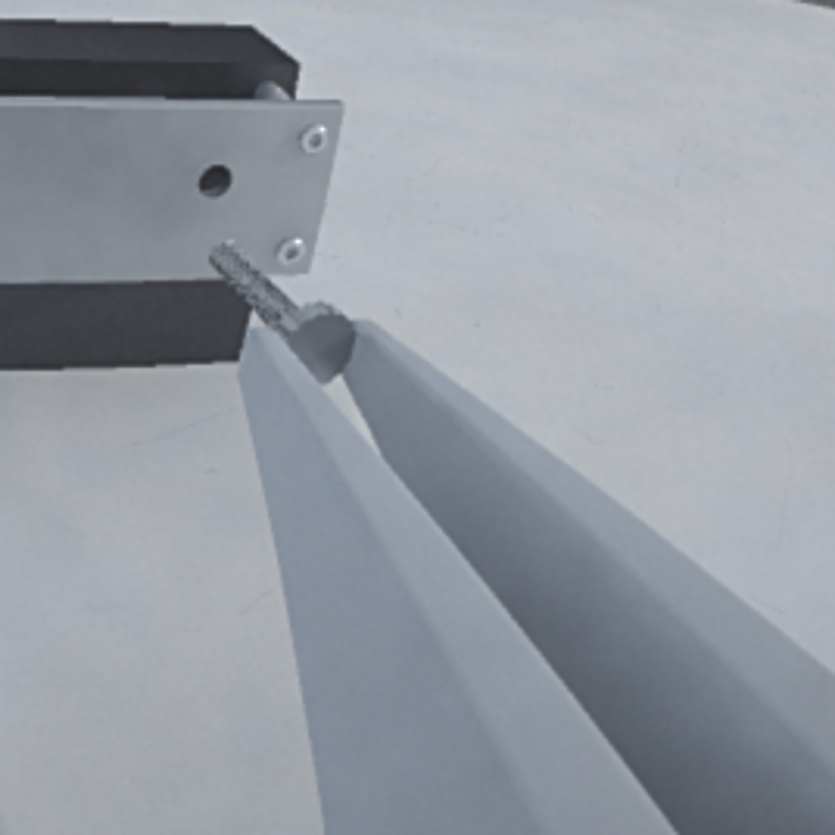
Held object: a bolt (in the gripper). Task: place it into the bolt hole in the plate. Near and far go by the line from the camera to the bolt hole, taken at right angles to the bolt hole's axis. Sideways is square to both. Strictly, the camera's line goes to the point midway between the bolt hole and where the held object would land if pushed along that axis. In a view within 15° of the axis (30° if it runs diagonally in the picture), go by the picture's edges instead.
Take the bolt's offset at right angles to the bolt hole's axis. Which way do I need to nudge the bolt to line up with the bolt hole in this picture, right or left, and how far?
Right, 5.6 mm
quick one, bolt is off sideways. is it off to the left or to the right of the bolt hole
to the left
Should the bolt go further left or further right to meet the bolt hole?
right
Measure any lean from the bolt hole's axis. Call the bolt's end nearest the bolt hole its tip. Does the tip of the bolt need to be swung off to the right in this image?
Yes.
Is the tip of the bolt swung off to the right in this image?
No.
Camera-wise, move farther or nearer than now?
Nearer
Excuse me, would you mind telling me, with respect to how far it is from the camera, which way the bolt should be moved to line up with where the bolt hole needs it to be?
Nearer the camera
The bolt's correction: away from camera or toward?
Toward the camera.
